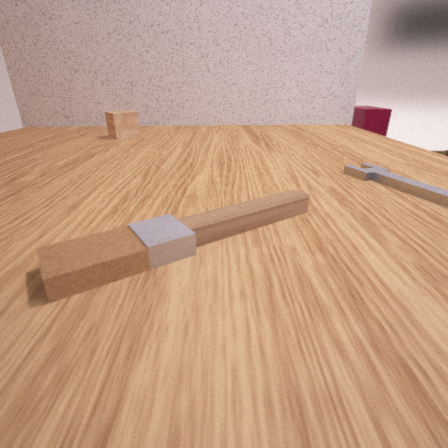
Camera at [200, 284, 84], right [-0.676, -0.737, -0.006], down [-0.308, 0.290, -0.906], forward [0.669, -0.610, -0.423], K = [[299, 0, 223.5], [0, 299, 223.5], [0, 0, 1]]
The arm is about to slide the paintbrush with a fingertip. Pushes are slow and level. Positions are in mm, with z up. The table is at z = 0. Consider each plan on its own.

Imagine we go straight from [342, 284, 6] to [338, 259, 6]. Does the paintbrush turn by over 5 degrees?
No.

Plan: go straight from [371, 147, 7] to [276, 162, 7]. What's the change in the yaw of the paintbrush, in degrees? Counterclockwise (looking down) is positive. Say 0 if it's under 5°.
-39

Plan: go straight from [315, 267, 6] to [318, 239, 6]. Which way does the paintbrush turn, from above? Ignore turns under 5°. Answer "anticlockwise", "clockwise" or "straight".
straight

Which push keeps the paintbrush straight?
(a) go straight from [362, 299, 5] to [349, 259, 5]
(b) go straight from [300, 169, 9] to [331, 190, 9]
(a)

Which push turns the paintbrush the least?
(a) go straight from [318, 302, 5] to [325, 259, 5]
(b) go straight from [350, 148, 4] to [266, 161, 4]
(a)
